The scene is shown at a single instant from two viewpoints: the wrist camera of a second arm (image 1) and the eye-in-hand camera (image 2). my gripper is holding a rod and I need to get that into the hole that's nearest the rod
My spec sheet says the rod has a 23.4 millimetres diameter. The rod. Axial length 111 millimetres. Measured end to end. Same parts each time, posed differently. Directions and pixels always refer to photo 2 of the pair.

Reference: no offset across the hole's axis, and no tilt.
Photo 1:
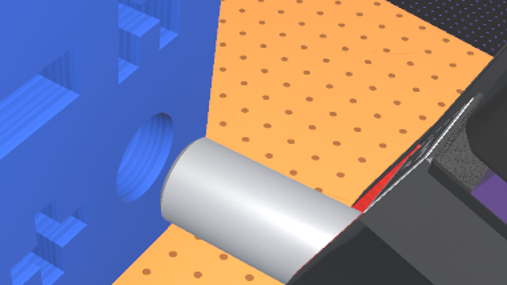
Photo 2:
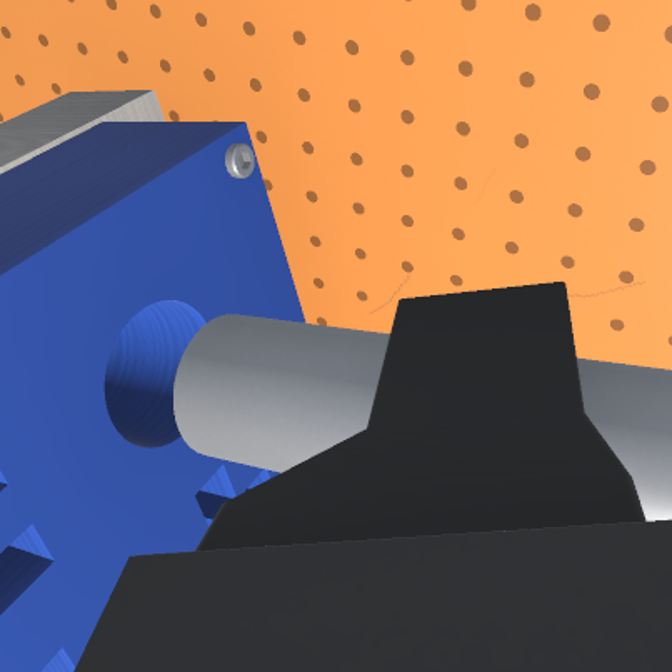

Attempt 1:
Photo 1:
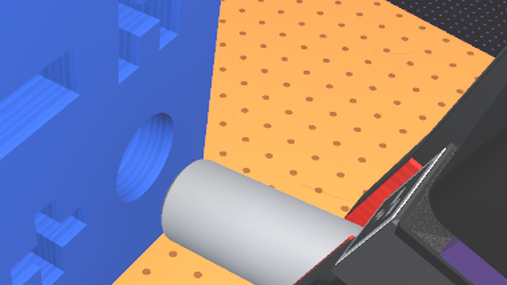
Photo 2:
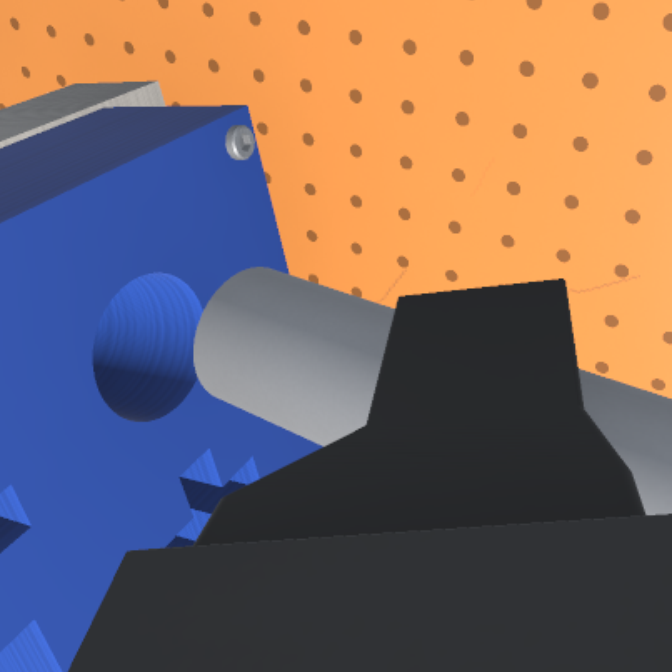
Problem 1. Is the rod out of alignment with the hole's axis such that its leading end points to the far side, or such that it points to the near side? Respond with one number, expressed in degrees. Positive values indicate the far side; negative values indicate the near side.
4

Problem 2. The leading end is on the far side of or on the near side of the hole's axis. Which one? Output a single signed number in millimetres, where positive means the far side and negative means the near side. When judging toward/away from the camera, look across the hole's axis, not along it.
5

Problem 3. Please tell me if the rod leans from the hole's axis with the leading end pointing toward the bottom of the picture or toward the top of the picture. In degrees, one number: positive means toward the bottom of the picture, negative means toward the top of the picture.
-10

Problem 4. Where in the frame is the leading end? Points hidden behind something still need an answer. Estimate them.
[242, 332]

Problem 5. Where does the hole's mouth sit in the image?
[154, 347]

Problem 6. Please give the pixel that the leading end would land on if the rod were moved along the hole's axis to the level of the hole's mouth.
[182, 323]

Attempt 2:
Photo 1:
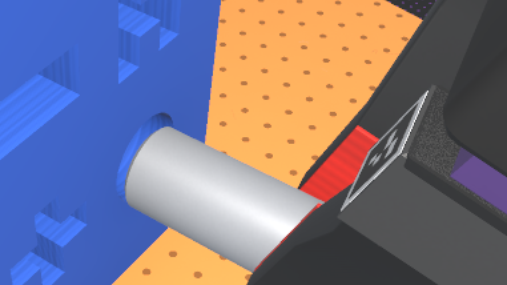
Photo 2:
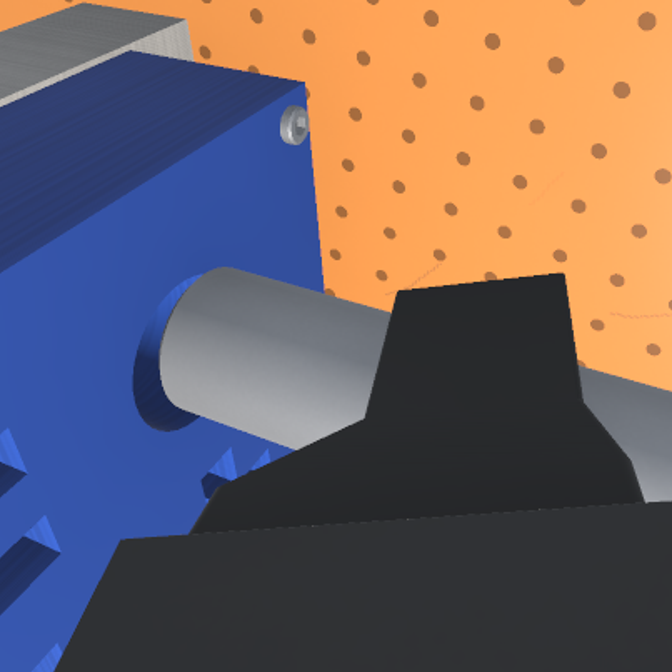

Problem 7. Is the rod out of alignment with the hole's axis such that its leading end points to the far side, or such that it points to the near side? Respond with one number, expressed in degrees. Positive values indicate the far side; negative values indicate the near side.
0

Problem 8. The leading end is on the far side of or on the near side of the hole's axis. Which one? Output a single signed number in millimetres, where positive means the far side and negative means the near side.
2

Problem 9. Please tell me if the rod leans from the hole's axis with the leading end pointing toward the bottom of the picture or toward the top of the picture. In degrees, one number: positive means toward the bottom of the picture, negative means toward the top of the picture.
0

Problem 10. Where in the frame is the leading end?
[204, 336]

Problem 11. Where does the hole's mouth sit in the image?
[191, 352]

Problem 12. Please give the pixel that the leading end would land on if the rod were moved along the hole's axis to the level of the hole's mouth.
[203, 336]

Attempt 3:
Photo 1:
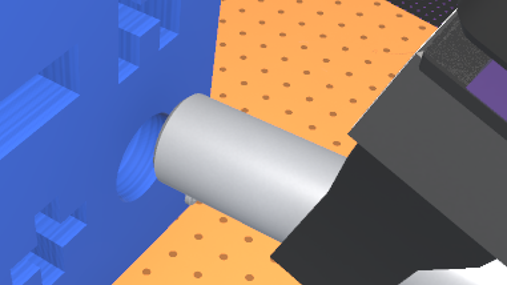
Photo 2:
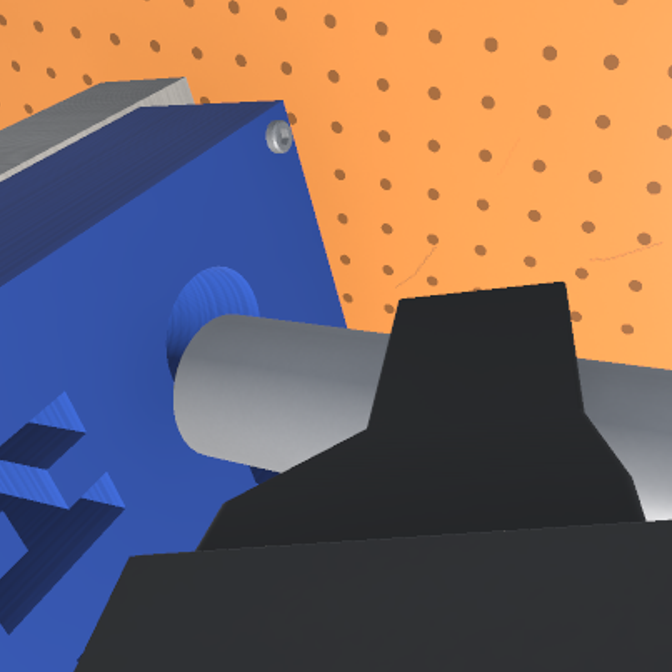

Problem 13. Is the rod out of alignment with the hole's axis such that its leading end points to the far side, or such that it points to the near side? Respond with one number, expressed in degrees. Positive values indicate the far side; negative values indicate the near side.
1

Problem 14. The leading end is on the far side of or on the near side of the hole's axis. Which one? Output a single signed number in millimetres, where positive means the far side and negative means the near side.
-9

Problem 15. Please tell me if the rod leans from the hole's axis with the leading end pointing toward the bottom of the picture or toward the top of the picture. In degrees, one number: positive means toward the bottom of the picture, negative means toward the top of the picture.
-2

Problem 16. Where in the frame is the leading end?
[219, 383]

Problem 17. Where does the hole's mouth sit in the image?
[216, 336]

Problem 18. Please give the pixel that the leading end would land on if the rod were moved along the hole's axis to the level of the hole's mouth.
[174, 377]

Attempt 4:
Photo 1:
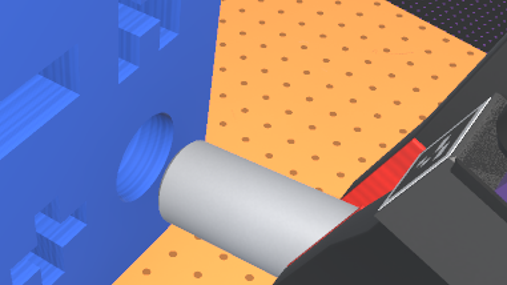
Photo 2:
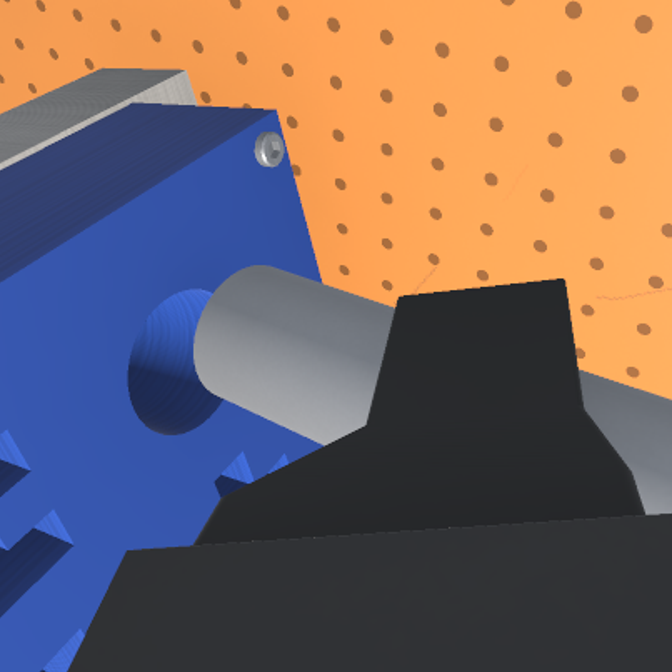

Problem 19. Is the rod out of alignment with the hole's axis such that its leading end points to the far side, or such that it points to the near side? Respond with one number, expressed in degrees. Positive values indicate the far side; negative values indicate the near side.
2

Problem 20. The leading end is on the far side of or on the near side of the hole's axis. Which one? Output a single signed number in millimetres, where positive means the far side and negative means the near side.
1

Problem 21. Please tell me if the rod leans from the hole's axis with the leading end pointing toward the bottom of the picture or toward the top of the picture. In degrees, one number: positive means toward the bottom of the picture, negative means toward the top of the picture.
-7

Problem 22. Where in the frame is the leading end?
[243, 329]

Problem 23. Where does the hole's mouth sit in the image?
[187, 362]

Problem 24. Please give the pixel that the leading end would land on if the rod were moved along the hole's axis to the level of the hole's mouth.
[202, 321]

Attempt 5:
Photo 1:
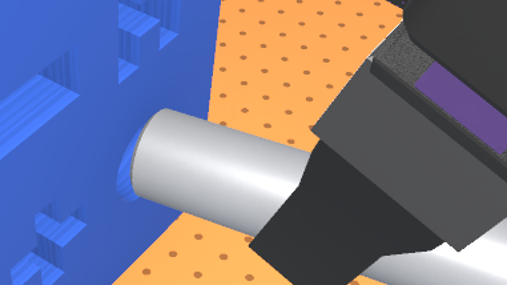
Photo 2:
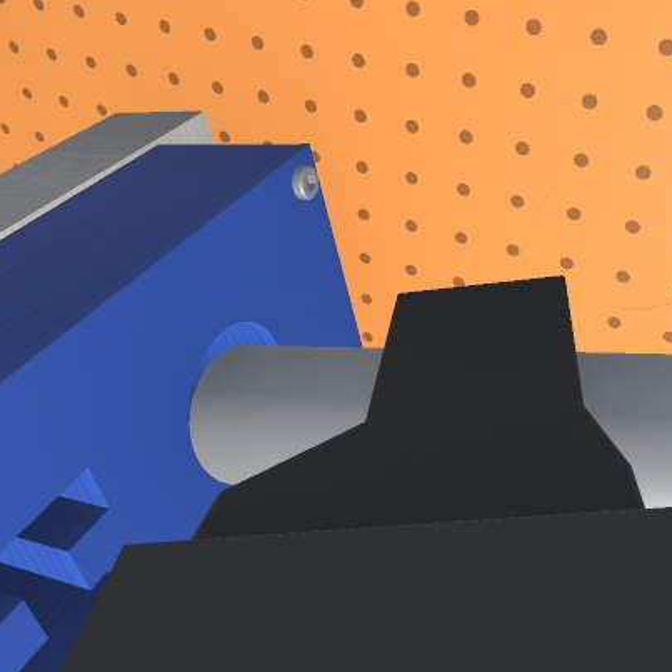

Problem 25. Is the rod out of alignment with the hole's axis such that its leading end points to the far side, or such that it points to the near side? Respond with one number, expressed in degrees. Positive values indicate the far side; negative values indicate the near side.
8

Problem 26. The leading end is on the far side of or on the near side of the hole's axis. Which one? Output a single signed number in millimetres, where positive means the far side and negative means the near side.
-2

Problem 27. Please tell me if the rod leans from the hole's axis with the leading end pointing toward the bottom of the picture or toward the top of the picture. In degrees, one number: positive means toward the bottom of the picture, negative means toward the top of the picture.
4

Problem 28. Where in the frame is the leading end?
[237, 413]

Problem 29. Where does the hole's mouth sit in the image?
[241, 394]

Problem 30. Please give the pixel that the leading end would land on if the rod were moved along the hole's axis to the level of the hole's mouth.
[229, 412]
